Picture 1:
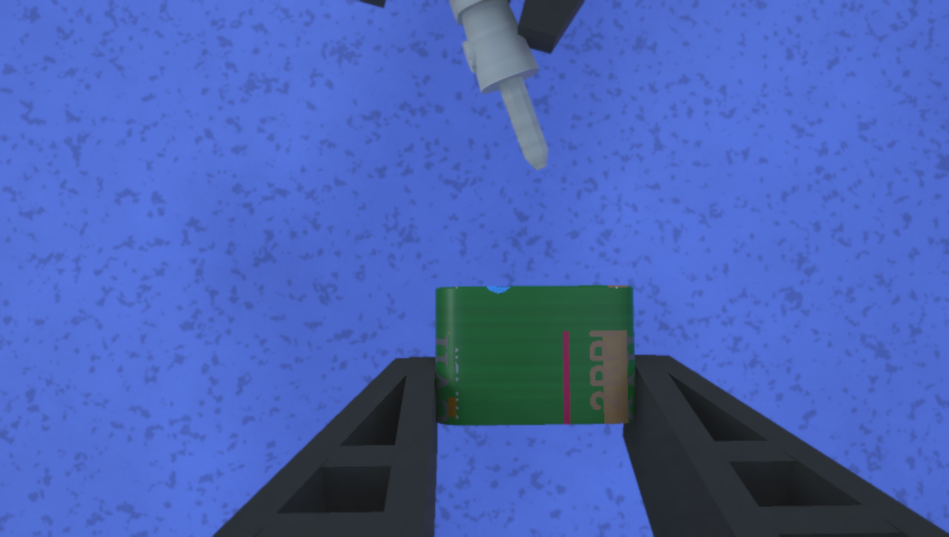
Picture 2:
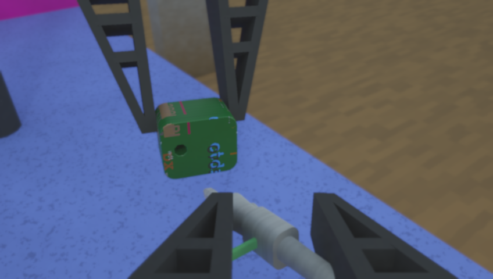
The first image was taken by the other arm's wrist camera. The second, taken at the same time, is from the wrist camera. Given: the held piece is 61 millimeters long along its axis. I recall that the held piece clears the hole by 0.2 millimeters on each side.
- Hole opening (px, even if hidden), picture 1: (577, 288)
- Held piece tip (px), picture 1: (541, 168)
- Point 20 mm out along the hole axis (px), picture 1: (575, 135)
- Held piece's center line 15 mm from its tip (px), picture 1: (503, 63)
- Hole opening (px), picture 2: (180, 150)
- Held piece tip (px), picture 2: (205, 190)
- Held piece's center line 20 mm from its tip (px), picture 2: (248, 221)
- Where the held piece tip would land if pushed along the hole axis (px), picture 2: (194, 160)
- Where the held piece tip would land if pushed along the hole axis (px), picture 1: (543, 289)
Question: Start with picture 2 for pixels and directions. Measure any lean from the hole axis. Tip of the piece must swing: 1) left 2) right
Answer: 2
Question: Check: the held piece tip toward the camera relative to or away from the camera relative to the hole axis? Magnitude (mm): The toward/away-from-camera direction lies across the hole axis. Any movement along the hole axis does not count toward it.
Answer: 5.3 mm away
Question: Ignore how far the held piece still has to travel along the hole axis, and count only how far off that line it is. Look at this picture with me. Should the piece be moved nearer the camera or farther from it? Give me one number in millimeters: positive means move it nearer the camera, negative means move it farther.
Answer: +5.3 mm
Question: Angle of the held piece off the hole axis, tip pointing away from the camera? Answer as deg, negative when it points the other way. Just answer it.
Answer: 3
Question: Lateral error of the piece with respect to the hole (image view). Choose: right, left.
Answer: Right
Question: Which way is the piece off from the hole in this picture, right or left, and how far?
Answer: Right, 2.9 mm
